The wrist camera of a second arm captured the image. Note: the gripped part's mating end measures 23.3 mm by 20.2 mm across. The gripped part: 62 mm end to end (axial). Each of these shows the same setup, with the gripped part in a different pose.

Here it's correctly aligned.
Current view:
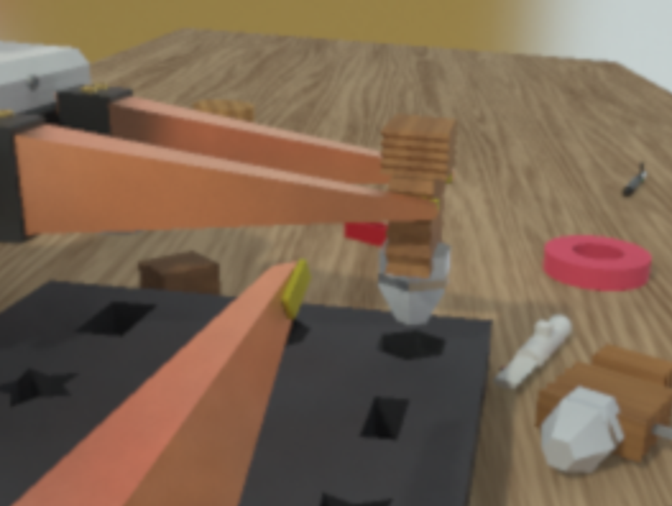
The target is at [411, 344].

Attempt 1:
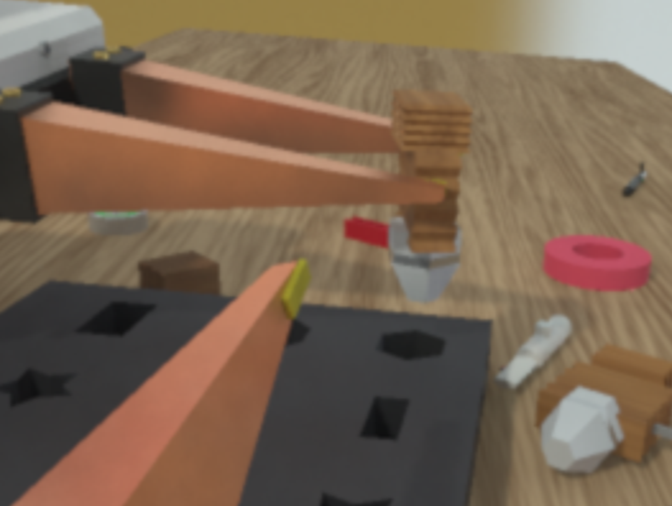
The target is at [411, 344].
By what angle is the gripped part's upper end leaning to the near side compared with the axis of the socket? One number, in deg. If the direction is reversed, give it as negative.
0

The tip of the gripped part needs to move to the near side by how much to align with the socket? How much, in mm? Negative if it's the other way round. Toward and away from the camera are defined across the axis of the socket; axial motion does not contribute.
-0.4

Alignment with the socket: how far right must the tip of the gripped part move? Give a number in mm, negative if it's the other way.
-2.5

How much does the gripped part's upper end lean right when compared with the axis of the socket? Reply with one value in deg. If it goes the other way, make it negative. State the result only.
0

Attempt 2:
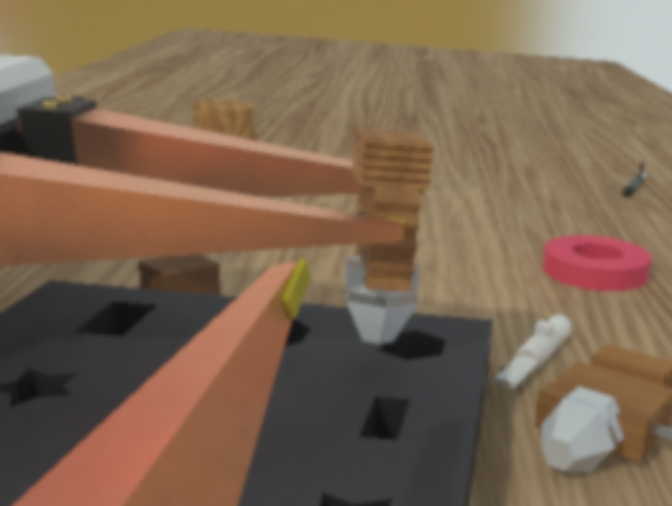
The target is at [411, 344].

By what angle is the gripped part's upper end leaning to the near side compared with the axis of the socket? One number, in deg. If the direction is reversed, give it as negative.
-4

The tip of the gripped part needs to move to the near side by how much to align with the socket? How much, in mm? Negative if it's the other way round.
-10.0

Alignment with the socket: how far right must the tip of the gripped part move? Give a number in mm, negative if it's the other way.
10.7

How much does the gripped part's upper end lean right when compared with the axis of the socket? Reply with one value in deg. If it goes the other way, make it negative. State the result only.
3

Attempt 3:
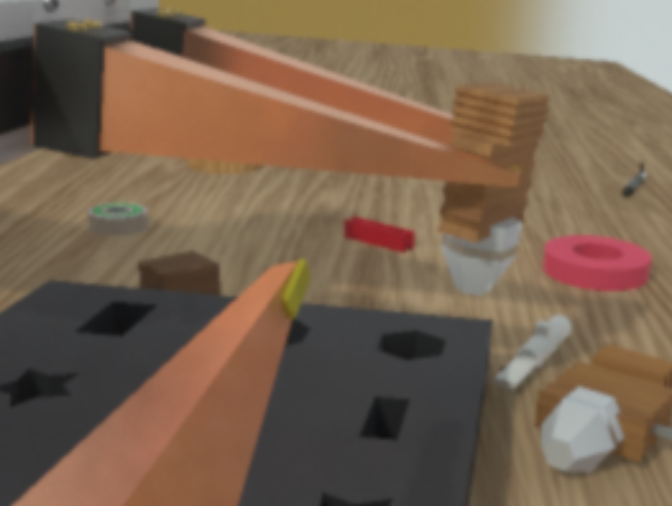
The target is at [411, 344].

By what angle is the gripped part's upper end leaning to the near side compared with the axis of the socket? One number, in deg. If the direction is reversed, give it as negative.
-1

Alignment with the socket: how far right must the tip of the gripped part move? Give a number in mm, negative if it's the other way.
-18.1

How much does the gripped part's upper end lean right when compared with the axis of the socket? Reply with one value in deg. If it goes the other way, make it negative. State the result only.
5
